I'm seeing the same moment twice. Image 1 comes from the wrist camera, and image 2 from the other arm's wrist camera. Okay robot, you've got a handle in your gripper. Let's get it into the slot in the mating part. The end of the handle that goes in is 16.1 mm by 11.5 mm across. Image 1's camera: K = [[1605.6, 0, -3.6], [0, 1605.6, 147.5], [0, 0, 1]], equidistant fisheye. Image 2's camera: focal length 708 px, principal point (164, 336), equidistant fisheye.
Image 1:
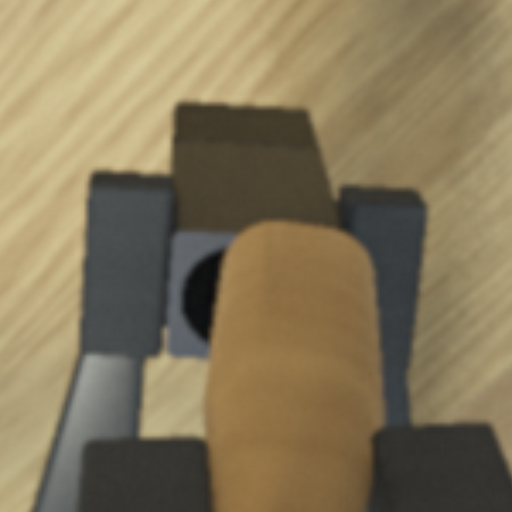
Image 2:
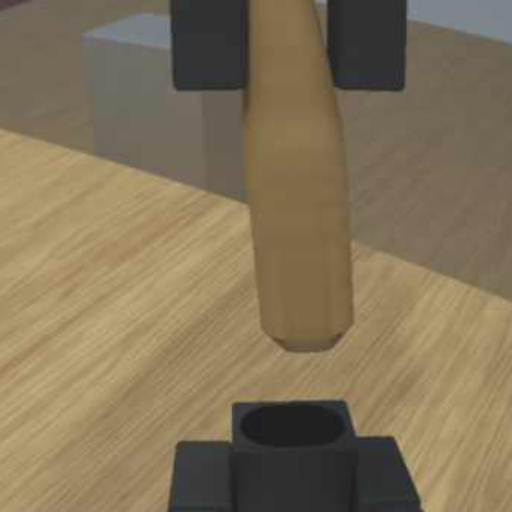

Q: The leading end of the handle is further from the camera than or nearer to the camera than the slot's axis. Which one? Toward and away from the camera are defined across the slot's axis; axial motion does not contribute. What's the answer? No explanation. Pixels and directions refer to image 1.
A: Nearer
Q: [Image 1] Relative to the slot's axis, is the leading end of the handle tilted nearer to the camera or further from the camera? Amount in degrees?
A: Nearer, 0.1 degrees
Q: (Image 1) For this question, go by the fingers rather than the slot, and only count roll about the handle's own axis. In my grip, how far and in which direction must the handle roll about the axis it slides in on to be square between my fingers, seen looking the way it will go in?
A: 9.3° counterclockwise
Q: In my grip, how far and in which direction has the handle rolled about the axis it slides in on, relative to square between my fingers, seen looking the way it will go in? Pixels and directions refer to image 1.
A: 9.3° clockwise
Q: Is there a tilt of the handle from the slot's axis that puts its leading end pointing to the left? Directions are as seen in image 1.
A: No
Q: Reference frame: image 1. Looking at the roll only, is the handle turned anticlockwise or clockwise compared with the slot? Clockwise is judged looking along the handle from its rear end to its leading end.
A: Clockwise
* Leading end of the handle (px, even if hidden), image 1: (298, 261)
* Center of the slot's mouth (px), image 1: (256, 300)
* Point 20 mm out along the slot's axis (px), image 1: (265, 372)
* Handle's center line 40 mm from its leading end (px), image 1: (292, 435)
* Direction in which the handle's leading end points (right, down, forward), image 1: [0.19, -0.31, 0.93]
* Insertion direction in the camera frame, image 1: [0.11, -0.29, 0.95]
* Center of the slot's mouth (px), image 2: (292, 424)
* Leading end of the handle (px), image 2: (308, 343)
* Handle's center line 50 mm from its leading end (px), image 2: (283, 47)
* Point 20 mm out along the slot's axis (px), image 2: (295, 315)
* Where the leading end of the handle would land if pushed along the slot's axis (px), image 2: (306, 396)
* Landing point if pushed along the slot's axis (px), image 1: (292, 227)
